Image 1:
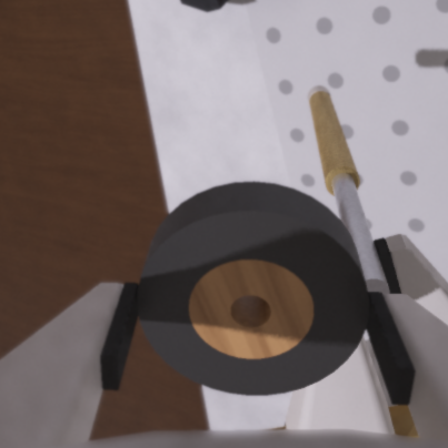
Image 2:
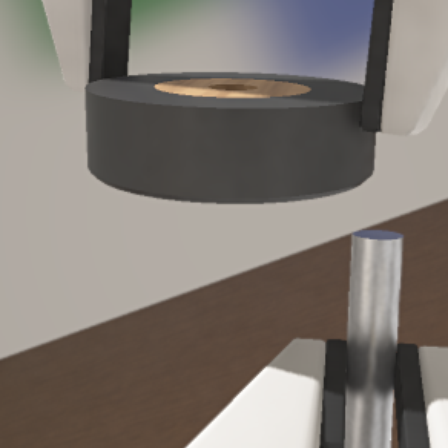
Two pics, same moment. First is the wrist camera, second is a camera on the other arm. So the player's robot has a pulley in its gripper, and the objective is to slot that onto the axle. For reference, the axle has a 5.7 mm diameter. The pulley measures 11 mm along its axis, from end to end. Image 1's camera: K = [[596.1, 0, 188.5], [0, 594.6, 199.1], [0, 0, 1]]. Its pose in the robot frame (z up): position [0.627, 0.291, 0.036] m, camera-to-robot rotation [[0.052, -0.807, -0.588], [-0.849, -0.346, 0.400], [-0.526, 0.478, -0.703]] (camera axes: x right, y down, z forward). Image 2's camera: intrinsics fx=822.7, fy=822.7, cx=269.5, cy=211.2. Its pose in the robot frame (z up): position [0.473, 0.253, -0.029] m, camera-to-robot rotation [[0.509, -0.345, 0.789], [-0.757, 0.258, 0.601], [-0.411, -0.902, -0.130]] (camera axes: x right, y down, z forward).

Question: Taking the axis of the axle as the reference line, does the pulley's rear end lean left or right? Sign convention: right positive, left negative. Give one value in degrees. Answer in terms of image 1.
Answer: 1

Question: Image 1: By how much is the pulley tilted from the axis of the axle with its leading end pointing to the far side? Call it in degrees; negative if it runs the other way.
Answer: -6

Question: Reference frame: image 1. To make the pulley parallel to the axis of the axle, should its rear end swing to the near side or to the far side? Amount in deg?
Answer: Near side, 6 degrees

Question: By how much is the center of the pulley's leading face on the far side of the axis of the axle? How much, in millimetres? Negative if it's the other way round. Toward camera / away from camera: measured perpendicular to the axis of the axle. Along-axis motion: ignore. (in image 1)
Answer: -9

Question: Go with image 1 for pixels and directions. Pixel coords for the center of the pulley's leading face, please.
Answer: (251, 273)

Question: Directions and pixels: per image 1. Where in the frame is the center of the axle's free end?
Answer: (373, 292)

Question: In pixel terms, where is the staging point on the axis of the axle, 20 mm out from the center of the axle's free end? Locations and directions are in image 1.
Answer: (392, 362)

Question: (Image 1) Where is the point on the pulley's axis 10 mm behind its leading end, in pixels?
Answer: (250, 309)

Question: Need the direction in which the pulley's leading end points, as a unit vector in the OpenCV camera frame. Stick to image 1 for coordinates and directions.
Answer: [0.10, -0.47, 0.88]

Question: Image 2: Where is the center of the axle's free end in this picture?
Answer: (377, 234)

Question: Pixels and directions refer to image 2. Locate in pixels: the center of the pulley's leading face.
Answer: (231, 169)

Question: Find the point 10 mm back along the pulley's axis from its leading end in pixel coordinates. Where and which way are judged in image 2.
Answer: (232, 91)

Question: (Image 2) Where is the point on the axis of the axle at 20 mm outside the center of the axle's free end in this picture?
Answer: (387, 55)

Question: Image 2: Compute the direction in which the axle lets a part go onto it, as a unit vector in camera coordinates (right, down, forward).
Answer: [-0.03, 0.99, 0.17]

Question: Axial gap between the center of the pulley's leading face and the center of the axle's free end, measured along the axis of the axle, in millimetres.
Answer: 5 mm

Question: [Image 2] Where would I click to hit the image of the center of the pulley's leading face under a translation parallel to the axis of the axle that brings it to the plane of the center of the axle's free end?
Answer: (230, 209)

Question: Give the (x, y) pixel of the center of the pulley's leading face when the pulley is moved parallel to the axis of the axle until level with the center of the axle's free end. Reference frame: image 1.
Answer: (252, 259)

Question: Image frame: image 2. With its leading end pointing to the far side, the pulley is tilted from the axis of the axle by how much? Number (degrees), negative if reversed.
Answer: 6

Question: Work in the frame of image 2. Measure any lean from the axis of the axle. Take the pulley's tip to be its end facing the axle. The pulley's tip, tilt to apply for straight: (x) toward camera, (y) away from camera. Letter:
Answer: x

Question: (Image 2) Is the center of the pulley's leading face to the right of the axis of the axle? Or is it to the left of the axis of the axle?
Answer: Left

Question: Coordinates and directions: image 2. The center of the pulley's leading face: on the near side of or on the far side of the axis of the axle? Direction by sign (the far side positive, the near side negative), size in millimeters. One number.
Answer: 13

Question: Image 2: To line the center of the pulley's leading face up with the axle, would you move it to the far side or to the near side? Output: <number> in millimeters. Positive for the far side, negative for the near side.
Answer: -13
